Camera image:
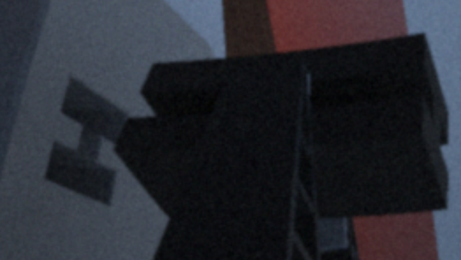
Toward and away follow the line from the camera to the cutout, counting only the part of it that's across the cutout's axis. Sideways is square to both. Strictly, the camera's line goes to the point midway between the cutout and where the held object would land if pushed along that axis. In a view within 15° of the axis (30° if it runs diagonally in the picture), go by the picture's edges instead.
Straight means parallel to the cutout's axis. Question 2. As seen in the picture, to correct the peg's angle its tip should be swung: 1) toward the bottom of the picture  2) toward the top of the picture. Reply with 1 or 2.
2
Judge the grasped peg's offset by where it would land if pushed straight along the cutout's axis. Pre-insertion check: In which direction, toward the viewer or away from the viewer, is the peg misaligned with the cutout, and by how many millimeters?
Toward the viewer, 3 mm
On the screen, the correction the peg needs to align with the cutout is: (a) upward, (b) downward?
(b) downward
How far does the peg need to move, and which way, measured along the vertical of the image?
2 mm toward the bottom
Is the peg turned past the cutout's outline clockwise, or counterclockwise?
clockwise
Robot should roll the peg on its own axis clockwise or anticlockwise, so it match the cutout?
anticlockwise
